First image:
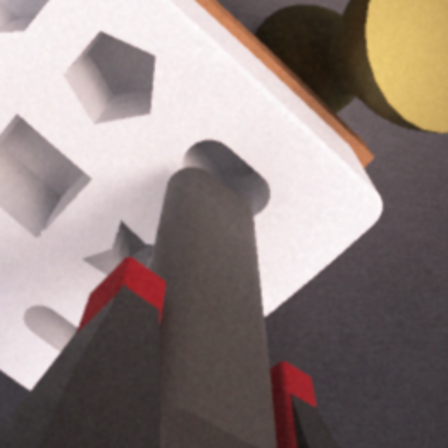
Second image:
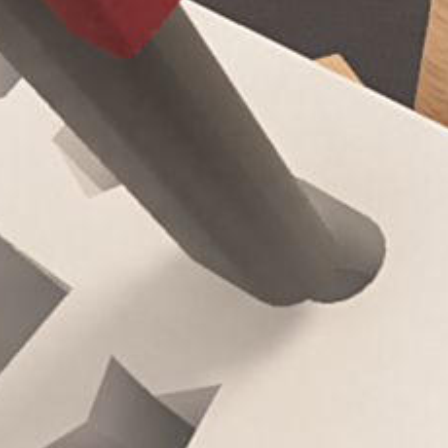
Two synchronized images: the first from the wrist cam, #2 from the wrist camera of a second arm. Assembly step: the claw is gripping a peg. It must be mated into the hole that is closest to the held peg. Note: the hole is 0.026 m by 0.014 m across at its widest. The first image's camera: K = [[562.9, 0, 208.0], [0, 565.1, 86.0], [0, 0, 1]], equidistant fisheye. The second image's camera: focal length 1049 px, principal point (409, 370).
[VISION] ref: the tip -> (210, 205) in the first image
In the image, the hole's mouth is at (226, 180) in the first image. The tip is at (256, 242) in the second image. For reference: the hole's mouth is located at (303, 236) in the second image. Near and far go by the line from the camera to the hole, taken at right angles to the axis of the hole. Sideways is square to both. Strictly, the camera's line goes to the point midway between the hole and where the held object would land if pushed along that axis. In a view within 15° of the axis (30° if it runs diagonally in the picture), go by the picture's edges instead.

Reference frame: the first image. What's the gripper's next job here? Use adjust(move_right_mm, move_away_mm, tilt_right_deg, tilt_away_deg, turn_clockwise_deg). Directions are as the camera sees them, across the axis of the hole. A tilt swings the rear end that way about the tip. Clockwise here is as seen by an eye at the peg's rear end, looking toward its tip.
adjust(3.9, -3.9, 0, 0, 2)
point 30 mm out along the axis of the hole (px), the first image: (227, 239)
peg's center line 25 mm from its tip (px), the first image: (208, 259)
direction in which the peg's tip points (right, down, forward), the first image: [0.02, -0.26, 0.97]
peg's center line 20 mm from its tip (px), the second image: (185, 153)
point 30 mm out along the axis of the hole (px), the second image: (205, 98)
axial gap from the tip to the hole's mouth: 6.5 mm
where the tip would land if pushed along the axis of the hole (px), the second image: (276, 267)
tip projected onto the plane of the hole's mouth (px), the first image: (211, 193)
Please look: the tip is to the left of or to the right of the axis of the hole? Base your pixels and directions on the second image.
left
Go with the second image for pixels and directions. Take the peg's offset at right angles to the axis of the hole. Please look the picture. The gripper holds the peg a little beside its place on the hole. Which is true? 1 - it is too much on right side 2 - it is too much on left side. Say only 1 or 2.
2
